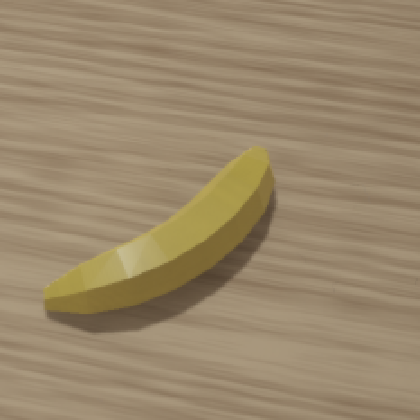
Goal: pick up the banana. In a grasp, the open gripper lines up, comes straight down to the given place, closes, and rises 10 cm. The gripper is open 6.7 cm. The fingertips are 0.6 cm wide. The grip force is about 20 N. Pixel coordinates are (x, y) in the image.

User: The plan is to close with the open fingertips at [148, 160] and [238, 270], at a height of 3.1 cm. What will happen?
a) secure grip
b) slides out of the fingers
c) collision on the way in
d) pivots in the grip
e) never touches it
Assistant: e
